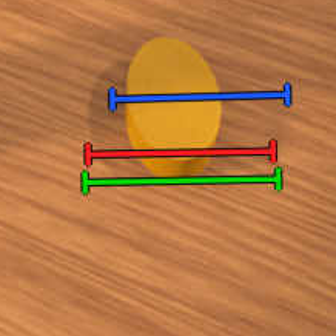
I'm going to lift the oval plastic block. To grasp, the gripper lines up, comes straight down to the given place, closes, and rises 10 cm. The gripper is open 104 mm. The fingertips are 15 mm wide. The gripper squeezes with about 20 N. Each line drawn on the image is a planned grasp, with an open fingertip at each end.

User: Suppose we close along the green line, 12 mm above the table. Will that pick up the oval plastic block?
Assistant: No.
